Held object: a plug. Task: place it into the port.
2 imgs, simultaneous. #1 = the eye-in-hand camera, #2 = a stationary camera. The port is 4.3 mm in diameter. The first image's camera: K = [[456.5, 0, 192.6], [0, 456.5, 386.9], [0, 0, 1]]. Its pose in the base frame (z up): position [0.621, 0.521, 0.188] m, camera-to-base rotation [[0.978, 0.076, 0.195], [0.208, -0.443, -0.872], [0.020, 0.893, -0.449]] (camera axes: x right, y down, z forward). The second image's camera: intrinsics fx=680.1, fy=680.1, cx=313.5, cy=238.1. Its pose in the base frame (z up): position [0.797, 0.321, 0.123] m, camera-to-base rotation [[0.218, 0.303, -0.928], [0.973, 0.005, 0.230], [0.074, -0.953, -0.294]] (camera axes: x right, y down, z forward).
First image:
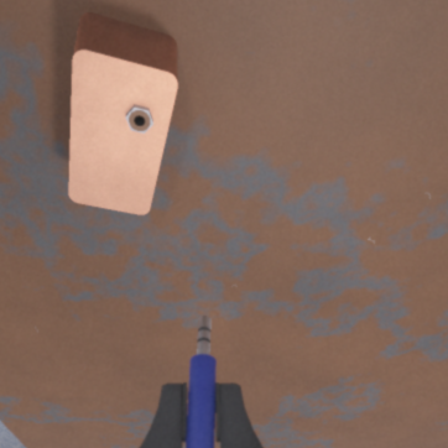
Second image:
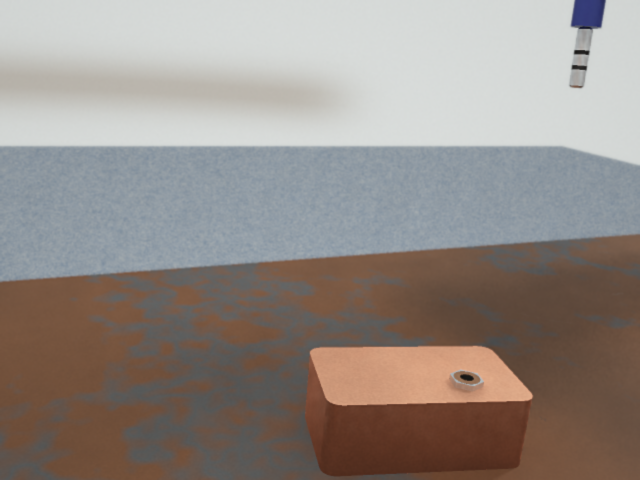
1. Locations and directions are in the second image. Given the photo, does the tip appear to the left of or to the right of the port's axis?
right
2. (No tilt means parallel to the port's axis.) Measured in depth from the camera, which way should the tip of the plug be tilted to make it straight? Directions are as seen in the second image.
Away from the camera
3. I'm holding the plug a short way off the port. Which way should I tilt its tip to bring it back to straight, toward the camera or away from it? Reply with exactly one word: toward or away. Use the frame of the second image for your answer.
away
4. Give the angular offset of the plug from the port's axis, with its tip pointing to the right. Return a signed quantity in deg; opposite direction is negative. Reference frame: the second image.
1
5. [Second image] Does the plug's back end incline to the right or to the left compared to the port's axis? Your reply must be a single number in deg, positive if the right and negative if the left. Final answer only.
-1
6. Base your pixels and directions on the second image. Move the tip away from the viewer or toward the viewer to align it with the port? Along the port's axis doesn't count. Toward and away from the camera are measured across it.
away
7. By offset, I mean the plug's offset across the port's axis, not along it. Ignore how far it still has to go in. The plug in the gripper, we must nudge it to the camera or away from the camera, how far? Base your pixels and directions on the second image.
Away from the camera, 14.7 mm.
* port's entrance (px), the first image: (139, 120)
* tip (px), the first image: (204, 318)
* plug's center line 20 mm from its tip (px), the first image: (202, 380)
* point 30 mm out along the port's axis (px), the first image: (136, 176)
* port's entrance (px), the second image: (466, 377)
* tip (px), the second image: (575, 87)
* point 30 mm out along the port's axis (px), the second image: (481, 285)
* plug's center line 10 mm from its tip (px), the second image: (582, 44)
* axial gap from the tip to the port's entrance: 89.0 mm
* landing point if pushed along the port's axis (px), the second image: (516, 412)
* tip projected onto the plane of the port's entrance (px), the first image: (197, 117)
